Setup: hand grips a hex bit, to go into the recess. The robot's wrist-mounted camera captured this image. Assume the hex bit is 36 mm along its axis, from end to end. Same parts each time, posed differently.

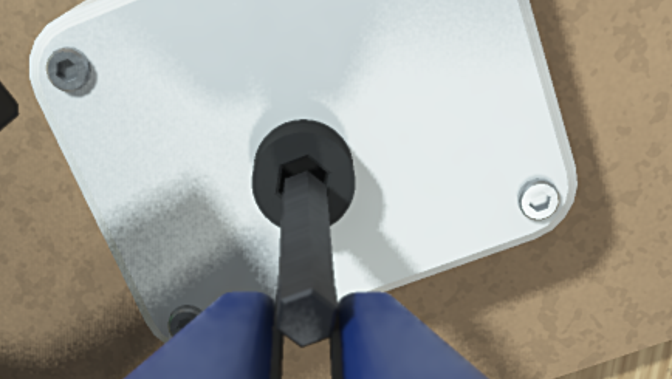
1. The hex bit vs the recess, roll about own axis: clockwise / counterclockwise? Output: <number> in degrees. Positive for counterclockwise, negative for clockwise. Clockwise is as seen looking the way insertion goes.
0
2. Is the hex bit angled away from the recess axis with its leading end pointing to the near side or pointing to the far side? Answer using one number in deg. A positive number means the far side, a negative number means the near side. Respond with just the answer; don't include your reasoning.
0
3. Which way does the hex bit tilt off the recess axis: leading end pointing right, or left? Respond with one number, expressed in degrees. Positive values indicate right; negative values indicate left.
0

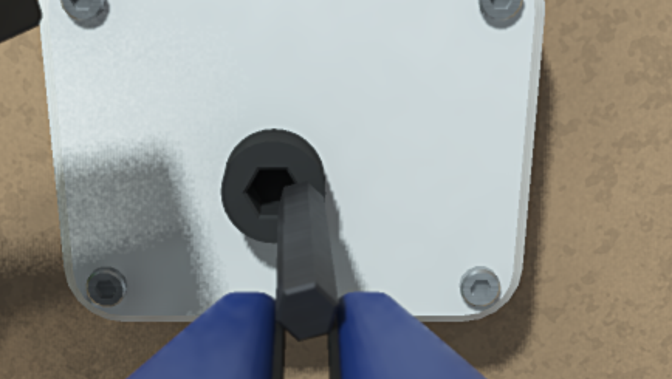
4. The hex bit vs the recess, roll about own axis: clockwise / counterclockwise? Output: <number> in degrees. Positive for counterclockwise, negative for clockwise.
15
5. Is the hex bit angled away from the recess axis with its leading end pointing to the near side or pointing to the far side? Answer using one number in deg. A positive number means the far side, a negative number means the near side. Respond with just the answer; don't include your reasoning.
2
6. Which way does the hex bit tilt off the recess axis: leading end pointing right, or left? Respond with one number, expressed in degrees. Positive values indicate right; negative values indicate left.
-1

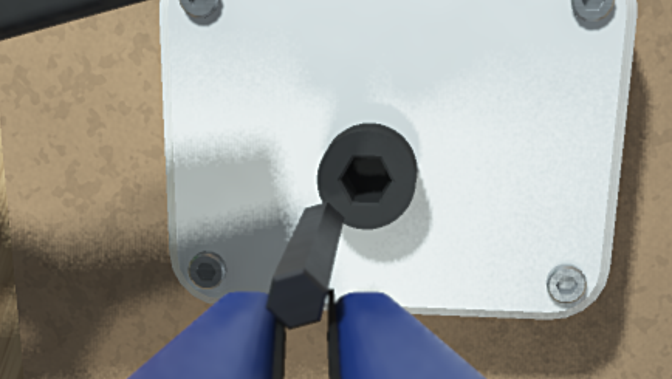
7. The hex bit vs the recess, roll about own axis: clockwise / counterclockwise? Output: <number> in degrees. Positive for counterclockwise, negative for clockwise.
17
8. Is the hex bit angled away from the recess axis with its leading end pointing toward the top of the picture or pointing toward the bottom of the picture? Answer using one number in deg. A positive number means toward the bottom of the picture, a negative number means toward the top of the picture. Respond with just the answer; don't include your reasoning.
3
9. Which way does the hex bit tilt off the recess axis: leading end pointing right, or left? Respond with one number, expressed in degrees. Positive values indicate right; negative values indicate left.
-3

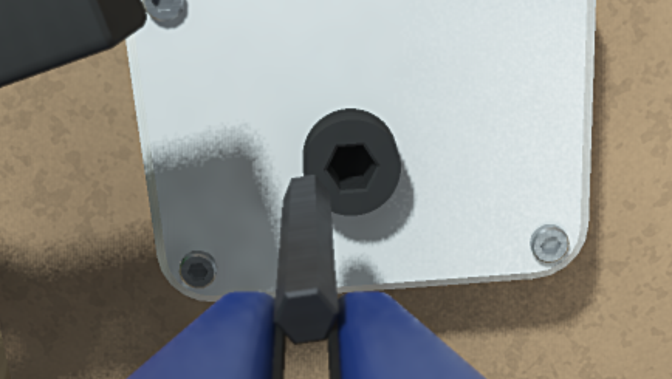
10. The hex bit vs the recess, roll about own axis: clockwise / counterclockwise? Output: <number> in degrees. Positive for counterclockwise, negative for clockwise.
4
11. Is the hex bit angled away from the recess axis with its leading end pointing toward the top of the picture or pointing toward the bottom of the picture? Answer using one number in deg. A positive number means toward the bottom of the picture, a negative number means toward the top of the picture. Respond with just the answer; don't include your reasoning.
0
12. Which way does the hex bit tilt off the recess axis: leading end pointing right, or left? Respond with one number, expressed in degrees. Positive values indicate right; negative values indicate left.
0

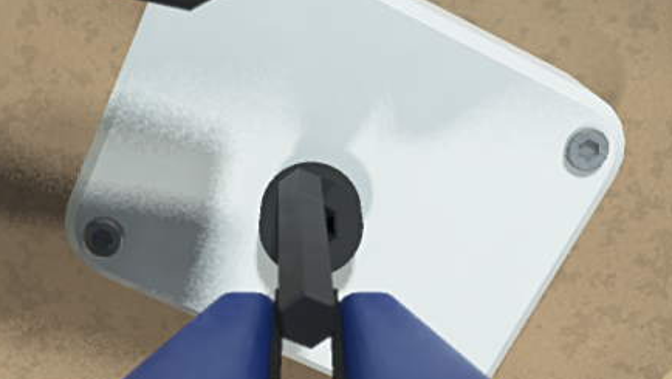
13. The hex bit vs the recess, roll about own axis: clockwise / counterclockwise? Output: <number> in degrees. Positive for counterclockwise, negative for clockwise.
2
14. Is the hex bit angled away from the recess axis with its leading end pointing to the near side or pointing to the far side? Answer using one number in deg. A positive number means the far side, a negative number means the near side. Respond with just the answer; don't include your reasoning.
-1
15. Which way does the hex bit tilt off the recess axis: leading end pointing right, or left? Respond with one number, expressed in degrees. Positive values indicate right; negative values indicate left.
-1

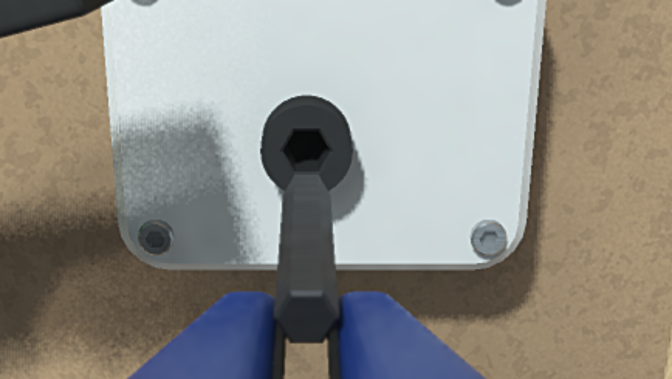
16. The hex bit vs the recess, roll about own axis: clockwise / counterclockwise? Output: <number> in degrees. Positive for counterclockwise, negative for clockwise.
0
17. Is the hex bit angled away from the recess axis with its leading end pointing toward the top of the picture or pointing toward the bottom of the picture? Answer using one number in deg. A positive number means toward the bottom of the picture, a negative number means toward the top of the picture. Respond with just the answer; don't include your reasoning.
0
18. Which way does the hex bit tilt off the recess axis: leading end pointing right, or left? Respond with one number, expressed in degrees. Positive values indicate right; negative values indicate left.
0

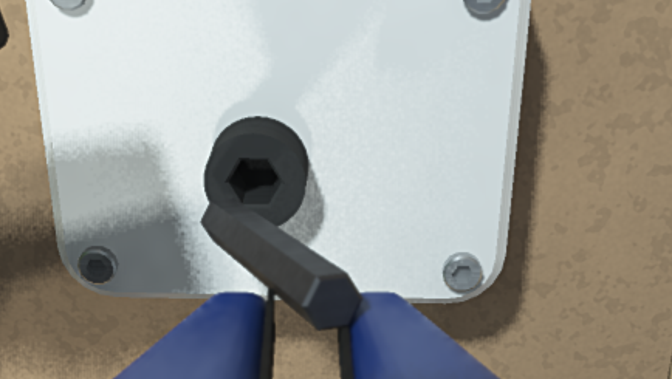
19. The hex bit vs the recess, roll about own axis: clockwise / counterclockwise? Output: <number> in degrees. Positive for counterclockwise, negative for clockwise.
0
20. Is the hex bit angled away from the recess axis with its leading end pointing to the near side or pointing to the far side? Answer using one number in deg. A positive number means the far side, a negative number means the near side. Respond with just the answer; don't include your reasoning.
17
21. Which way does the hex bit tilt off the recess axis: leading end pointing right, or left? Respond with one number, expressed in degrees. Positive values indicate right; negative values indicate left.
-17

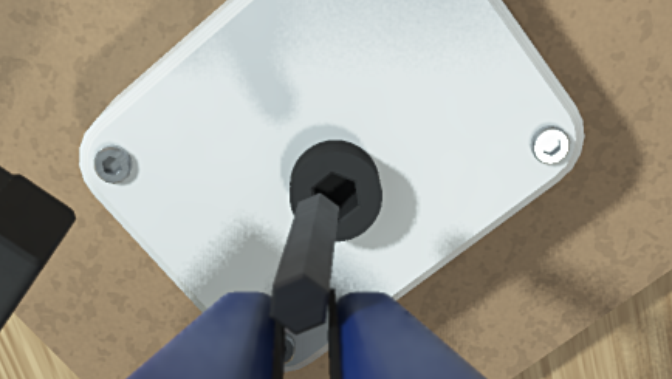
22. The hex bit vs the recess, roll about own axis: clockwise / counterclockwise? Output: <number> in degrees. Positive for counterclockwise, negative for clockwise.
-15
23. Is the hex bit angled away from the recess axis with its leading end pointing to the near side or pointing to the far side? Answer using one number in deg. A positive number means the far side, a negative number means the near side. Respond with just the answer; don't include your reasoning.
6
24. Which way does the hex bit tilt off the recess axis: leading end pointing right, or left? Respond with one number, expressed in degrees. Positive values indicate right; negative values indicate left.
3
